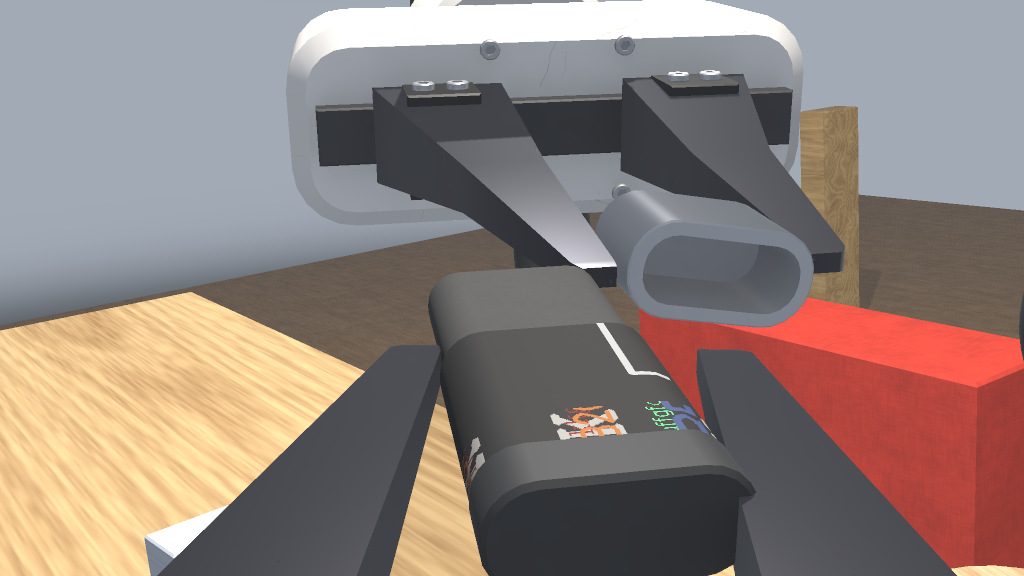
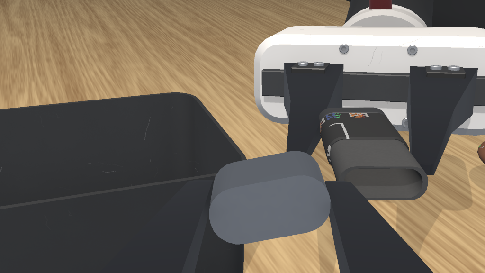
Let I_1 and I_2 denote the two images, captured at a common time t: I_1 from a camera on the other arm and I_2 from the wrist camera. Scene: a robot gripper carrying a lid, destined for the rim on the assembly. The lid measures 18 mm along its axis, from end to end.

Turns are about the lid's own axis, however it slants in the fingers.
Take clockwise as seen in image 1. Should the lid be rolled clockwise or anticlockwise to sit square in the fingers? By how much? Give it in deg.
Anticlockwise, 11°
